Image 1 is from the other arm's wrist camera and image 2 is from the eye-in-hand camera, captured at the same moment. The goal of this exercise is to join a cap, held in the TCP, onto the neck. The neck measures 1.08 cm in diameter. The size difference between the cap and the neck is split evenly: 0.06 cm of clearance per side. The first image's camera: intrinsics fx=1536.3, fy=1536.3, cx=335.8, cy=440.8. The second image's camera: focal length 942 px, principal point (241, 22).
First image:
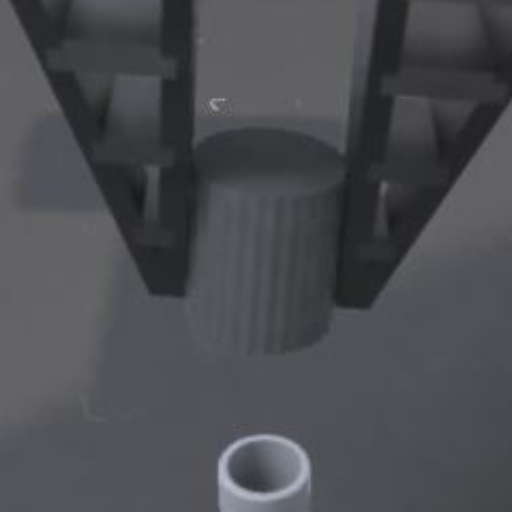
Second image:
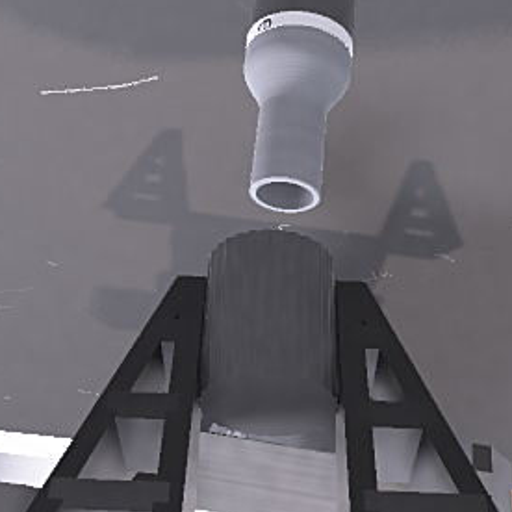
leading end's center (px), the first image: (258, 314)
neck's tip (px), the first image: (264, 466)
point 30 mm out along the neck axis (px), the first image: (260, 263)
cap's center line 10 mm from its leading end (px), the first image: (264, 237)
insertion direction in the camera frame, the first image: [-0.02, 0.71, 0.70]
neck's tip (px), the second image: (284, 196)
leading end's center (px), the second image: (271, 265)
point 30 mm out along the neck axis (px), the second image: (264, 398)
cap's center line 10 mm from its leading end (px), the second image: (269, 334)
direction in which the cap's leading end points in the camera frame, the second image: [0.04, -0.68, 0.73]
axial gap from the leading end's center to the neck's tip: 15.4 mm
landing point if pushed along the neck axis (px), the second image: (281, 165)
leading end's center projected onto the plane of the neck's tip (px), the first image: (260, 412)
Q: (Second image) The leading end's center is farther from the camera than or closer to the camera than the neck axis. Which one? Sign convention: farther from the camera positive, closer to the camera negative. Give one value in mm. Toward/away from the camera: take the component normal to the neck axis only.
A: -9.1
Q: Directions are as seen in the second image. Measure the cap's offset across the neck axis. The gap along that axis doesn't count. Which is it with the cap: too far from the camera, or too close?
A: Too close to the camera, 9.1 mm.
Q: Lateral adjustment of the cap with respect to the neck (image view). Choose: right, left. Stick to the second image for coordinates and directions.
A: Right
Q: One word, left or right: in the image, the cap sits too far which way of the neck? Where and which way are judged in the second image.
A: left
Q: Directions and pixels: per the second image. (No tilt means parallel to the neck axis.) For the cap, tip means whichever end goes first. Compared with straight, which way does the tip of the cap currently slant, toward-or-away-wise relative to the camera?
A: Away from the camera
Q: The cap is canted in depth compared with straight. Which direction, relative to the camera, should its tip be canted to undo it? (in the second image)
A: Toward the camera
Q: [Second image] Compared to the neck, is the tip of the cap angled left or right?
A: Left.
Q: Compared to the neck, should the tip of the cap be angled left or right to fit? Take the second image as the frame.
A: Right.
